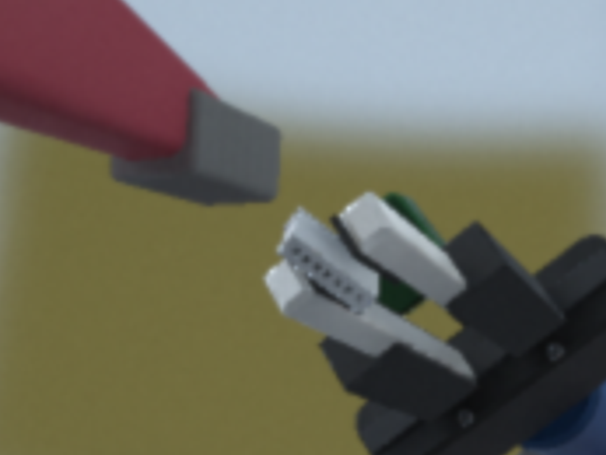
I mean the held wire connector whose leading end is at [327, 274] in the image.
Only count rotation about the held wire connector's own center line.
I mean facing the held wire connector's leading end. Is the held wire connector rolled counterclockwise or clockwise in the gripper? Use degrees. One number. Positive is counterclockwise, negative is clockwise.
13
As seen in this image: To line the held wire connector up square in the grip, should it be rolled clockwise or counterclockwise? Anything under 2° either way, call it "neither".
Clockwise
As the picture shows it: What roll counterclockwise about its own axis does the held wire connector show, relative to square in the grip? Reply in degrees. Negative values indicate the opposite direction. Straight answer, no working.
13
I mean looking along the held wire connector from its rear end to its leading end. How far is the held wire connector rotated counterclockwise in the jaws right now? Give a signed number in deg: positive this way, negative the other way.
-13
